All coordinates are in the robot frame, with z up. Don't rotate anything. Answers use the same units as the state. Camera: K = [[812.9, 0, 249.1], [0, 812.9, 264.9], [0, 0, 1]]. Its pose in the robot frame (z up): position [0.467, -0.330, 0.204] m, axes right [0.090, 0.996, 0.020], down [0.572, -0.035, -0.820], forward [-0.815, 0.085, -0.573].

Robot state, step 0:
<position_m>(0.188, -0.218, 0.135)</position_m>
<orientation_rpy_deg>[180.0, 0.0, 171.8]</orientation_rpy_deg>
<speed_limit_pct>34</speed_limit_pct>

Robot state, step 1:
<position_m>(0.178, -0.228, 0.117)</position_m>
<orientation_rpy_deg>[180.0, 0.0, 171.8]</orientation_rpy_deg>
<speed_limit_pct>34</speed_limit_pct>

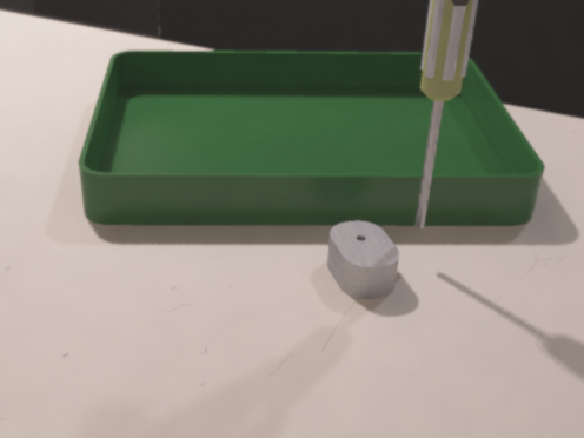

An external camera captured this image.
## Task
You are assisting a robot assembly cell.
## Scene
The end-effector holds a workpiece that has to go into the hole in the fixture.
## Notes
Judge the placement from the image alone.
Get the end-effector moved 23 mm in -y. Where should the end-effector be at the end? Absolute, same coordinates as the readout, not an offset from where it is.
(0.178, -0.251, 0.117)

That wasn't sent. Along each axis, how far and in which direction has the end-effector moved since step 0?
(-0.010, -0.010, -0.018)

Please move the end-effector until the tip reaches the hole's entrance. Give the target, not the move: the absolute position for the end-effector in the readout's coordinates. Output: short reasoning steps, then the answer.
Now at (0.178, -0.228, 0.117)
Move by (0.006, -0.027, -0.001)
x: 0.178 + 0.006 = 0.184
y: -0.228 - 0.027 = -0.255
z: 0.117 - 0.001 = 0.116
=> (0.184, -0.255, 0.116)
